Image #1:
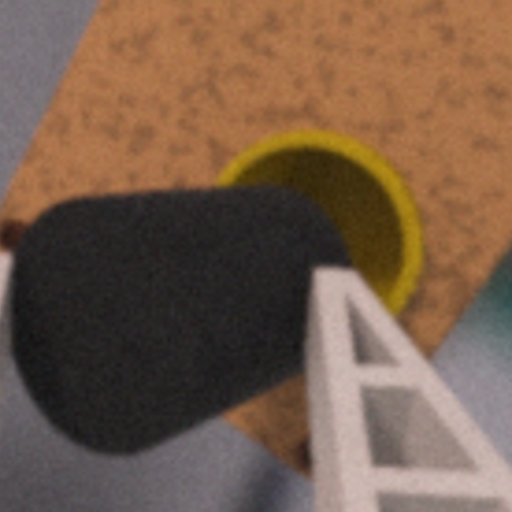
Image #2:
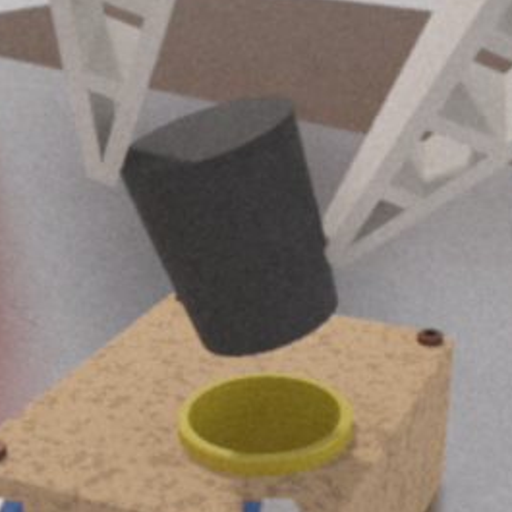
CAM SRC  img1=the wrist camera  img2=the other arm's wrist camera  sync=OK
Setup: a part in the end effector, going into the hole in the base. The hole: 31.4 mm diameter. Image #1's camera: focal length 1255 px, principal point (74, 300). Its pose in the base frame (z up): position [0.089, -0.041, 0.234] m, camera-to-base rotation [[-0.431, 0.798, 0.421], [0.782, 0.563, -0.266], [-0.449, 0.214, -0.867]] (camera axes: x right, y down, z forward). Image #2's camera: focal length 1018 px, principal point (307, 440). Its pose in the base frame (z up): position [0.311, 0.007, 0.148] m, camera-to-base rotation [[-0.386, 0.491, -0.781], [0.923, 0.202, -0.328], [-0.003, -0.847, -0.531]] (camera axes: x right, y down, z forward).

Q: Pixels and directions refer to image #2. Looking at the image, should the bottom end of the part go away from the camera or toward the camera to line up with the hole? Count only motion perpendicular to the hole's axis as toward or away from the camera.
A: Away

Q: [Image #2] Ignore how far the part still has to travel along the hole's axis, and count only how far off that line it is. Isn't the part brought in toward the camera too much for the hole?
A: Yes

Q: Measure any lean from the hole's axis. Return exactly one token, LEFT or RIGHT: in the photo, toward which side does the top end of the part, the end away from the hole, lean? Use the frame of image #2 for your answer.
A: LEFT

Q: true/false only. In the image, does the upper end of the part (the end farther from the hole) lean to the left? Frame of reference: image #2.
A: true

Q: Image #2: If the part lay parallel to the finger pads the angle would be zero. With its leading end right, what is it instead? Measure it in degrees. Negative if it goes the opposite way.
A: 39

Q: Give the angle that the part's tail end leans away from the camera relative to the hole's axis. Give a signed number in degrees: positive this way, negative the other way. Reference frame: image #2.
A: 0
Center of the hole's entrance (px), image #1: (305, 244)
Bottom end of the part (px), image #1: (269, 280)
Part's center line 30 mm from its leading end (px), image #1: (133, 317)
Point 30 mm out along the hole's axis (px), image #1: (241, 282)
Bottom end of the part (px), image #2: (269, 318)
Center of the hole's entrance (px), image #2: (264, 412)
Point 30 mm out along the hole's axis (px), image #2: (260, 275)
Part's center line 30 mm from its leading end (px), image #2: (217, 171)
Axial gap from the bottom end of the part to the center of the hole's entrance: 21.7 mm
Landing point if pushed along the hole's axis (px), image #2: (271, 415)
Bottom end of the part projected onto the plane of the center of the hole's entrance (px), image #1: (312, 253)
